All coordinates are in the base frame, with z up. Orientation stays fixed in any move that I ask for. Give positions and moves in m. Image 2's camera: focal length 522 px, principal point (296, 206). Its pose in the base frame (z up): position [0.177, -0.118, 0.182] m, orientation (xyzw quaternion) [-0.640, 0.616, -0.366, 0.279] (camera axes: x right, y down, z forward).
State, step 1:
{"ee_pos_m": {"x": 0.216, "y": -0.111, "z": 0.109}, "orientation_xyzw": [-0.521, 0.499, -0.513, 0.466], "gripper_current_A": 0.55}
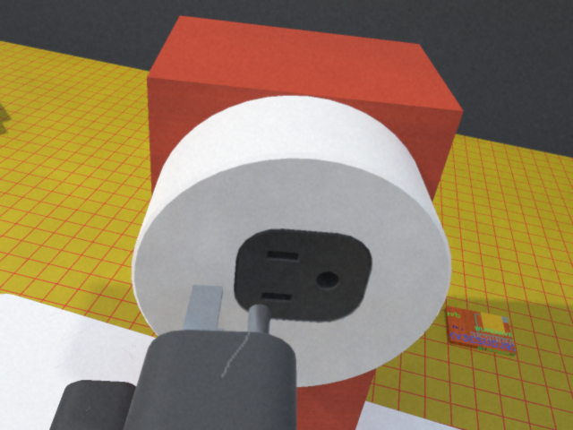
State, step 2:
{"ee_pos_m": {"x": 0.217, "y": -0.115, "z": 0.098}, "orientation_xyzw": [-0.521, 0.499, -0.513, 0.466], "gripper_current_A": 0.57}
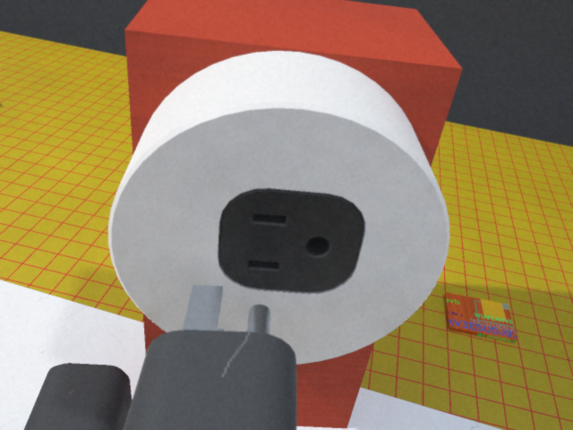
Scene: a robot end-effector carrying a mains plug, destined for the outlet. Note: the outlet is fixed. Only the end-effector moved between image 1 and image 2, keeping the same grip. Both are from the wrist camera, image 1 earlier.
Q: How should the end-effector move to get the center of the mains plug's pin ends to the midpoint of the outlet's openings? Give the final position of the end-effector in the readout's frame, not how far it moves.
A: {"x": 0.222, "y": -0.126, "z": 0.113}
